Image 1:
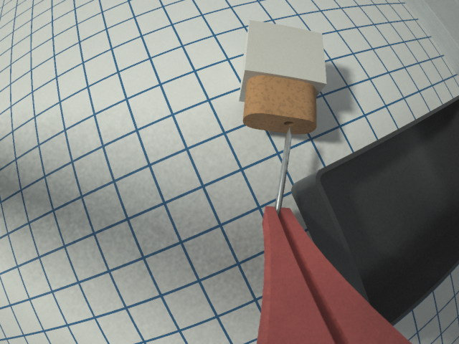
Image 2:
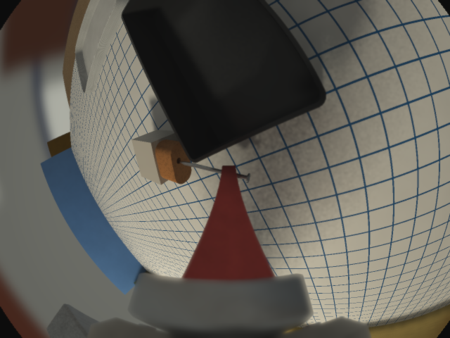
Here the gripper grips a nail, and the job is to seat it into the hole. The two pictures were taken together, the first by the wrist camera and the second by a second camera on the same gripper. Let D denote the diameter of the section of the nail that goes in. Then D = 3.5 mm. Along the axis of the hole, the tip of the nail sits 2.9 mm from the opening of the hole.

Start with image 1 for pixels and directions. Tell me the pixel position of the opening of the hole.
(289, 123)

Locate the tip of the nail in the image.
(289, 127)

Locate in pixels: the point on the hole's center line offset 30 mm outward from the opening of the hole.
(286, 177)

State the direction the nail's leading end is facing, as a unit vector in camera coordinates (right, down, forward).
[0.17, -0.98, 0.09]

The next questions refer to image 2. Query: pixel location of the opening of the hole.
(178, 160)

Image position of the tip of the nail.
(179, 161)

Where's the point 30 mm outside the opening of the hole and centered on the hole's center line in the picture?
(204, 167)

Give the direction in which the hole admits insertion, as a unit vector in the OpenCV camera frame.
[-0.88, -0.20, 0.44]

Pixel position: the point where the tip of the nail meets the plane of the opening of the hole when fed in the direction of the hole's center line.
(177, 161)

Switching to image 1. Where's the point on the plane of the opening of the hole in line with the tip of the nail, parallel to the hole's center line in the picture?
(290, 122)

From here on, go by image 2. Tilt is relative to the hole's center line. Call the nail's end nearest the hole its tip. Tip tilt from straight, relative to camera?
7° toward the camera.

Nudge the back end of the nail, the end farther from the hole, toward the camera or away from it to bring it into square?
Toward the camera

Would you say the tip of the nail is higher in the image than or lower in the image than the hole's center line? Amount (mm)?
0.8 mm lower

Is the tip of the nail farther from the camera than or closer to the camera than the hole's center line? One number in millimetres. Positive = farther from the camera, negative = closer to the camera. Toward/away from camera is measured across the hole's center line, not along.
-1.4

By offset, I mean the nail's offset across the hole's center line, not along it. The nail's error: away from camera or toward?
Toward the camera.

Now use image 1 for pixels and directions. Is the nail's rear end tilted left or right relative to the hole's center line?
left
